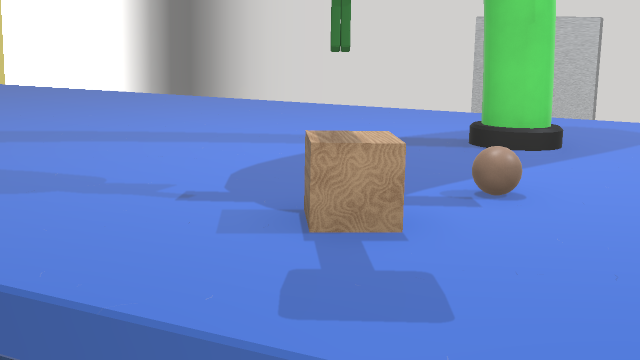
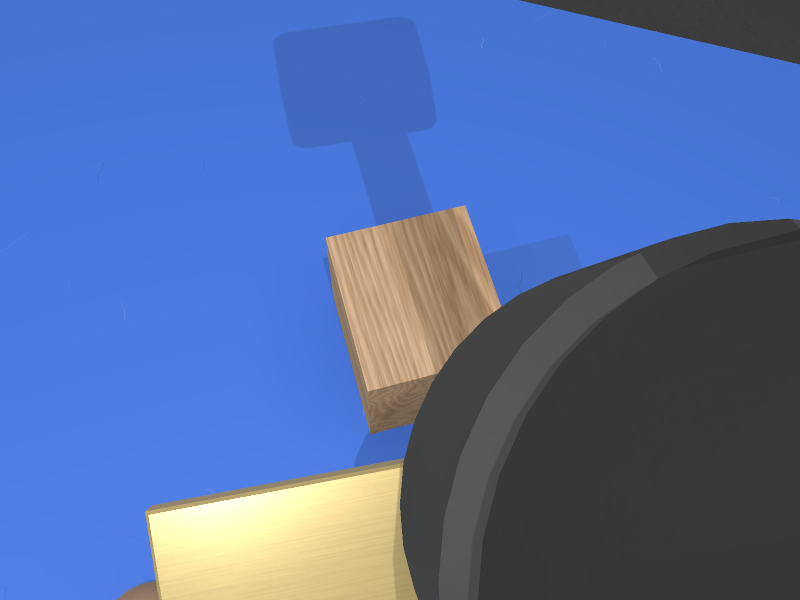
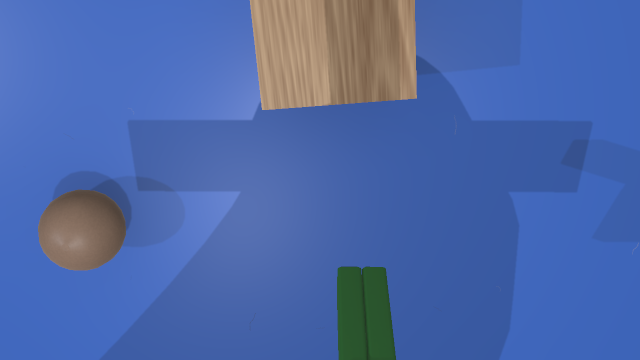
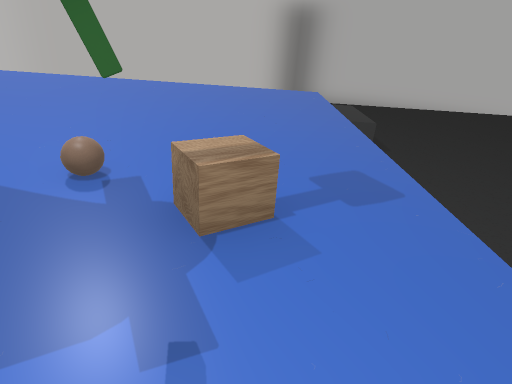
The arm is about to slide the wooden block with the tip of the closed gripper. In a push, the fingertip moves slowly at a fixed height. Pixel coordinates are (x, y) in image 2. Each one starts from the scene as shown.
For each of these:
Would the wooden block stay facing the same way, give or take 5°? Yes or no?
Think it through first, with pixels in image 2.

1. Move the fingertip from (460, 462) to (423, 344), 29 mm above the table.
Center of mass: (416, 322)
Looking along the push, its line passes 1 mm left of the center of mass.
That leaves almost no lever to turn it.
Answer: Yes

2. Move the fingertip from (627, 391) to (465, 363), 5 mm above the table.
Center of mass: (416, 322)
Looking along the push, its line passes 5 mm left of the center of mass.
Pushing on the left turns it clockwise.
Answer: No

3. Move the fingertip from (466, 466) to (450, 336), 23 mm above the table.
Center of mass: (416, 322)
Looking along the push, its line passes 11 mm right of the center of mass.
Pushing on the right turns it counterclockwise.
Answer: No

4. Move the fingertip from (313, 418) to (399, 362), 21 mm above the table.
Center of mass: (416, 322)
Looking along the push, its line passes 8 mm right of the center of mass.
Pushing on the right turns it counterclockwise.
Answer: No

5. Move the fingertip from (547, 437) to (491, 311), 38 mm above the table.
Center of mass: (416, 322)
Looking along the push, its line passes 22 mm right of the center of mass.
Pushing on the right turns it counterclockwise.
Answer: No
